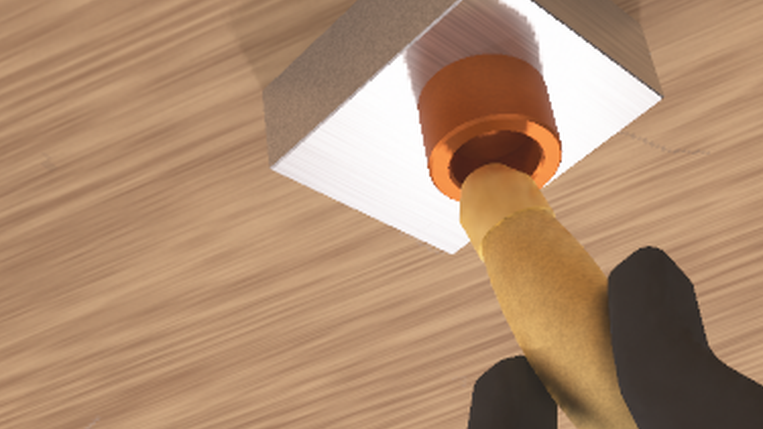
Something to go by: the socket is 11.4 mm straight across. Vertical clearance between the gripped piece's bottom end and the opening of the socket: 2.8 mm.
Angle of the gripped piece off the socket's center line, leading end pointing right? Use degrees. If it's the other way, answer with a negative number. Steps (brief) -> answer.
Leading end at (484, 181)
30 mm back along its center line: (601, 374)
If it were straight, that would be at (528, 389)
The difference has a component of 75.2 px right
At about 8.91 px/mm, that's 75.2 / 8.91 = 8.4 mm
Its back end leans asin(8.4 / 30) = 16° that way, so its leading end points left
Answer: -16
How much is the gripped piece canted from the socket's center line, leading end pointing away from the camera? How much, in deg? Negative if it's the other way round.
-6
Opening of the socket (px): (496, 164)
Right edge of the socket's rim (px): (541, 155)
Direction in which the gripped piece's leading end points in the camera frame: [-0.48, -0.80, 0.38]
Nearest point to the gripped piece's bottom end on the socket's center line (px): (500, 181)
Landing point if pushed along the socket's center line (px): (480, 164)
